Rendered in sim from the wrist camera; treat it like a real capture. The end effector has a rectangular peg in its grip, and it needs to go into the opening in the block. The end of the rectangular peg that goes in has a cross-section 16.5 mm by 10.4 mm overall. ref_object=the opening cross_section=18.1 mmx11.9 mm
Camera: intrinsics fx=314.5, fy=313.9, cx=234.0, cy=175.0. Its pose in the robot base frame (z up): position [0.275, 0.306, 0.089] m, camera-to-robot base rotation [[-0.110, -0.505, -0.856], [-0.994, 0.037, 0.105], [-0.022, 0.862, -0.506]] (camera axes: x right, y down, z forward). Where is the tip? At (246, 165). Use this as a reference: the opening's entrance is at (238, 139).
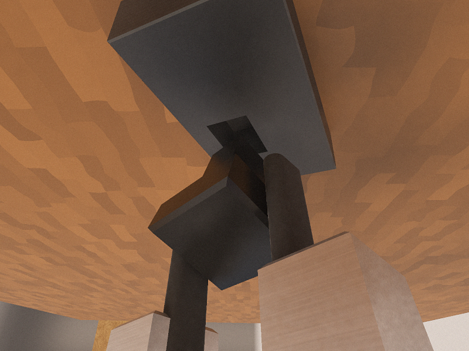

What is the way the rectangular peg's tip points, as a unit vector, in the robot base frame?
[-0.42, -0.12, -0.90]
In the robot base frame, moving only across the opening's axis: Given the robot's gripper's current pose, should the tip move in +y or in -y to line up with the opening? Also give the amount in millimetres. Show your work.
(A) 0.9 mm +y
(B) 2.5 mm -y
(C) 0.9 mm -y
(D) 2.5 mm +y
Move right ≈ -2.4 mm, along [-0.09, -1.00, 0.00]
Move away from the camera ≈ 1.4 mm, along [-1.00, 0.09, 0.00]
y: -2.4 × -1.0 + 1.4 × 0.09 = 2.5 mm
Answer: D
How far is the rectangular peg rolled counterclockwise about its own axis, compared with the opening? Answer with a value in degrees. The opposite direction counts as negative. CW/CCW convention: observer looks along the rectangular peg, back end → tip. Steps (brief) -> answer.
Across its tip, its midline runs from (228, 145) to (264, 183)
Matched to the opening, that would run from (237, 141) to (255, 186)
So it's rolled about 21° counterclockwise
Answer: 21
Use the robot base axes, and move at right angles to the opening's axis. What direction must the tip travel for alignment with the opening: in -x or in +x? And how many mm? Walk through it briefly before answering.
Move right ≈ -2.4 mm, along [-0.09, -1.00, 0.00]
Move away from the camera ≈ 1.4 mm, along [-1.00, 0.09, 0.00]
x: -2.4 × -0.09 + 1.4 × -1.0 = -1.2 mm
Answer: -x, 1.2 mm
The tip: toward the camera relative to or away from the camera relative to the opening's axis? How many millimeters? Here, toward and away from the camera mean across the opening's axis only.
toward, 1.4 mm
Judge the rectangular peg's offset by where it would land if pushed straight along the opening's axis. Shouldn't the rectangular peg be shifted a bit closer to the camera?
No
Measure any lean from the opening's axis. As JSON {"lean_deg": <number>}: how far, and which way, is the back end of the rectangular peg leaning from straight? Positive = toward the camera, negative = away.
{"lean_deg": 25}
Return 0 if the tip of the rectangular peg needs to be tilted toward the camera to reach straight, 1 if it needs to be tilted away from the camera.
0
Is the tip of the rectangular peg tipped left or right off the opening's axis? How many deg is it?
right, 9°
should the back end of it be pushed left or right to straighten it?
right
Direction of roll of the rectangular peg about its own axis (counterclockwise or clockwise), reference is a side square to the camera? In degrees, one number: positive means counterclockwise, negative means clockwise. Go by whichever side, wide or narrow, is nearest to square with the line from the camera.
-36
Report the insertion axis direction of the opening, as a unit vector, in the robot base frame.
[0.00, 0.00, -1.00]
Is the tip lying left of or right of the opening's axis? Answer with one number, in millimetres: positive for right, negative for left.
2.4
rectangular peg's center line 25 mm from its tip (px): (228, 228)
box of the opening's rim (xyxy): [206, 115, 267, 159]
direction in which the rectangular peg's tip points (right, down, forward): [0.19, -0.56, 0.80]
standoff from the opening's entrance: 9.8 mm
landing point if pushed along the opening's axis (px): (247, 136)
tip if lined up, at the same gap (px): (238, 167)
